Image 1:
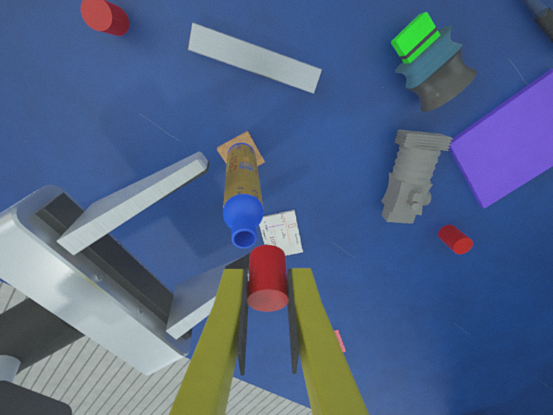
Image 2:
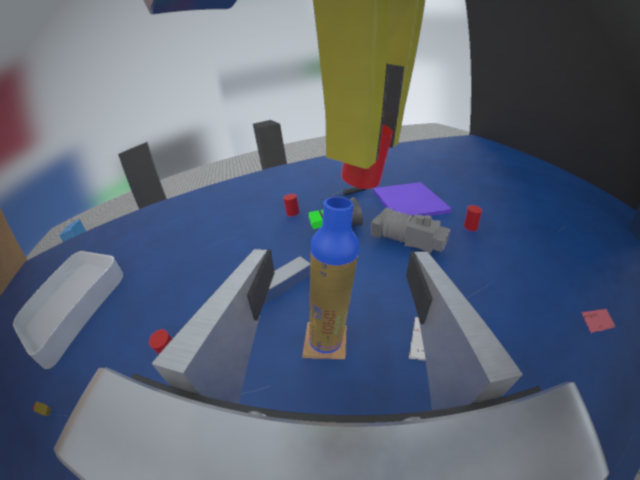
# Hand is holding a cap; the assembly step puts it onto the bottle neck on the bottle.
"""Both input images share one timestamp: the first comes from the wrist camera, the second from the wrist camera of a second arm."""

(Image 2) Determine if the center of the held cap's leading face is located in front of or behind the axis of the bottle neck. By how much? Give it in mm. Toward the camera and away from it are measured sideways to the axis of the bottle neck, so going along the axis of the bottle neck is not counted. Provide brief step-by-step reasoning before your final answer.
Image 2: leading end at (360, 178), bottle neck at (338, 202)
Image 1: leading end at (267, 256), bottle neck at (244, 239)
Let g be the gap along the axis, d the offset away from image 2's camera, and s the offset to the right in image 2
s ≈ 8.6 mm
In image 2 it looks 12.0 mm out along the axis: 0.89 g + 0.45 d - 0.02 s = 12.0
In image 1 it looks 11.4 mm across the axis (right is positive): 0.9 d + 0.43 s = 11.4
Solving: g = 9.3 mm, d = 8.6 mm
Final answer: behind, 8.6 mm
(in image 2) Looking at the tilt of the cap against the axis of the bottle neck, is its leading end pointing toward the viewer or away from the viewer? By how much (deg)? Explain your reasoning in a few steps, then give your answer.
If it were straight, the cap would be seen about 69° from end-on
It's seen about 62° from end-on
Its rear end leans 69 - 62 = 7° toward the viewer, so its leading end points away from the viewer
Final answer: away, 7 degrees
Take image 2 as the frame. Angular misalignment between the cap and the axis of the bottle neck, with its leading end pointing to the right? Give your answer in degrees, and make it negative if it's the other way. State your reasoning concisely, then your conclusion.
Leading end at (360, 178)
10 mm back along its center line: (364, 159)
If it were straight, that would be at (362, 157)
The difference has a component of 1.8 px to the right
At about 2.28 px/mm, that's 1.8 / 2.28 = 0.8 mm
Its rear end leans asin(0.8 / 10) = 5° that way, so its leading end points to the left
Final answer: -5
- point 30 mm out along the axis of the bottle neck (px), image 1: (245, 283)
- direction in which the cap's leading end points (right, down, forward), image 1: [-0.03, -0.65, 0.76]
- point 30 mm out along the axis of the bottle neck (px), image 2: (343, 136)
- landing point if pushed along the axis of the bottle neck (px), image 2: (358, 196)
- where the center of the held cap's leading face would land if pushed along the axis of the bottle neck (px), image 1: (266, 244)
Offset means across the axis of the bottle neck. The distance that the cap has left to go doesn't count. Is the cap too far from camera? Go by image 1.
Yes
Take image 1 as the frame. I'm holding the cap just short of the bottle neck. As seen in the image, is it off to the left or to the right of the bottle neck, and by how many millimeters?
To the right, 11.2 mm
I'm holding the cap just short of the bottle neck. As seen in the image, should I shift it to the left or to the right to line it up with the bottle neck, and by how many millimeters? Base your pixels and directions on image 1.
To the left, 11.2 mm
